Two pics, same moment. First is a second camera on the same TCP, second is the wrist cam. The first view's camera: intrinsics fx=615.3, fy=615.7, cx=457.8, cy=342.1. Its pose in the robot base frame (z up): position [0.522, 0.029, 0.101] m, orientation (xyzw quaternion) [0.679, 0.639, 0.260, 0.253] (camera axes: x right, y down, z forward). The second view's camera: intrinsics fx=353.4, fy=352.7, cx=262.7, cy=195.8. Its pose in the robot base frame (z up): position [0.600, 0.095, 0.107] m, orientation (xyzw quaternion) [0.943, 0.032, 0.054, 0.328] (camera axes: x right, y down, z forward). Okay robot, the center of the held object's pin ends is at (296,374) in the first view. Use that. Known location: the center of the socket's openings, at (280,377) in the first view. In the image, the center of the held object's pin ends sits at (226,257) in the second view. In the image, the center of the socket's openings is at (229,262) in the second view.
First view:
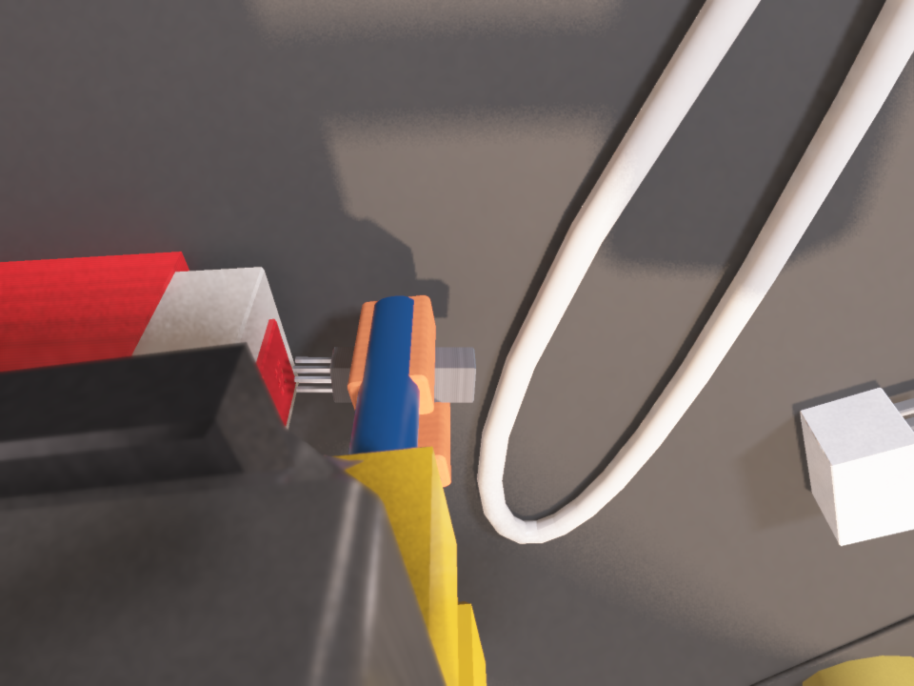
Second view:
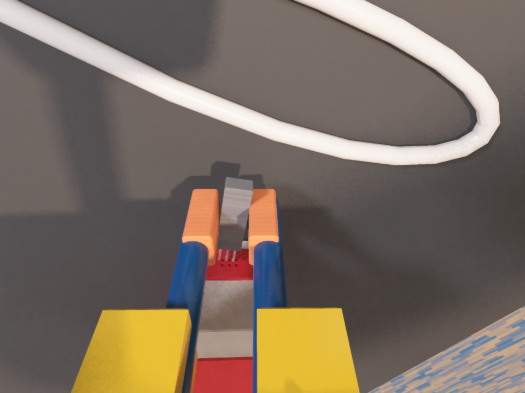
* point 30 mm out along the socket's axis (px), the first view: (438,369)
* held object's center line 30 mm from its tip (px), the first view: (456,375)
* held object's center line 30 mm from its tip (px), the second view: (237,192)
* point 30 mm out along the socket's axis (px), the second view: (233,199)
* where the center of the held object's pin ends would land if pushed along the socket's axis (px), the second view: (226,263)
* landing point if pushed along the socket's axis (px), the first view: (278,375)
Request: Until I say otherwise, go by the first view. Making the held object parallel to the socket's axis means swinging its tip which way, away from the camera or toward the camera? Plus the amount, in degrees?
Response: away, 4°
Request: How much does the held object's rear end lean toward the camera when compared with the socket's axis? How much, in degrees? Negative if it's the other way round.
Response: -4
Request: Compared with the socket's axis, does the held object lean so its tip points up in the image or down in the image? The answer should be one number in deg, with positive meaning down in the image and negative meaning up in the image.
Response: -3
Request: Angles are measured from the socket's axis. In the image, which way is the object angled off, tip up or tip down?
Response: Tip up
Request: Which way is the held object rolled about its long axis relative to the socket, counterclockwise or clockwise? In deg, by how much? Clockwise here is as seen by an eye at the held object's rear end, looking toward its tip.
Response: clockwise, 4°
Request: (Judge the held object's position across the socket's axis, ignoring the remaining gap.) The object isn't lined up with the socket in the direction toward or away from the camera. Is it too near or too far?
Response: Too near
